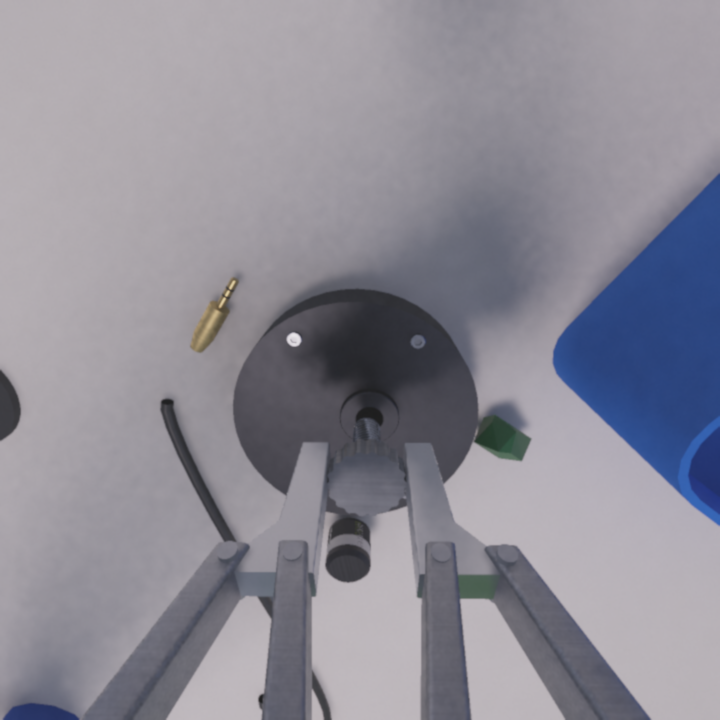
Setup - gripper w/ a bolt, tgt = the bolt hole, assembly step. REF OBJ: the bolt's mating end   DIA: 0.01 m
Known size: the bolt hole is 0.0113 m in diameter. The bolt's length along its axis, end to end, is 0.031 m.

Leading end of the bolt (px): (366, 428)
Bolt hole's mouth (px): (369, 419)
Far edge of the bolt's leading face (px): (366, 439)
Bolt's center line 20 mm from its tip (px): (366, 462)
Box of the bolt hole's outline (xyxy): [355, 406, 383, 431]
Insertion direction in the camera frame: [0.02, -0.39, 0.92]
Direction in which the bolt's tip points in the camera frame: [0.02, -0.39, 0.92]
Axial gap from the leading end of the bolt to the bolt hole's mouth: 11.6 mm
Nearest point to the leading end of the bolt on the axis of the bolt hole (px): (369, 435)
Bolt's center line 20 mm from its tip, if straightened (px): (366, 462)
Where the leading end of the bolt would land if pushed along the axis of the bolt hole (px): (366, 412)

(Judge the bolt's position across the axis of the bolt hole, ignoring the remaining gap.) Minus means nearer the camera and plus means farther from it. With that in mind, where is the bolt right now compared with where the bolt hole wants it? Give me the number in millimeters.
-2.9 mm

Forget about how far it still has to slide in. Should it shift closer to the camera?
No
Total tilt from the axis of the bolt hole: 0°
